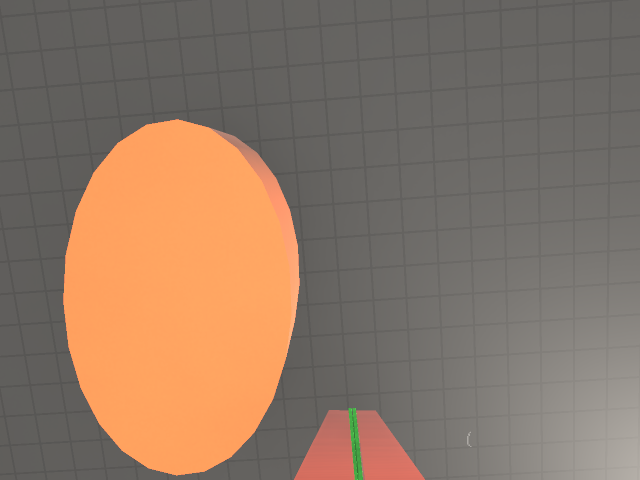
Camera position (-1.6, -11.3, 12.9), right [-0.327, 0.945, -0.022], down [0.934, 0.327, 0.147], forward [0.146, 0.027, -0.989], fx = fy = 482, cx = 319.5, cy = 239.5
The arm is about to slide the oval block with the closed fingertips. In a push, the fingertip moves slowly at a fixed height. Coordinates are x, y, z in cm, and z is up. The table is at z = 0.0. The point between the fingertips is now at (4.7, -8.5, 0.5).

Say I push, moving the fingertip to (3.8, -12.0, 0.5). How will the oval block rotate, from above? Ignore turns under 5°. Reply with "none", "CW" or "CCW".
CW

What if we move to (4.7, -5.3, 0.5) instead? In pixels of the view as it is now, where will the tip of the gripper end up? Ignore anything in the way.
(458, 458)
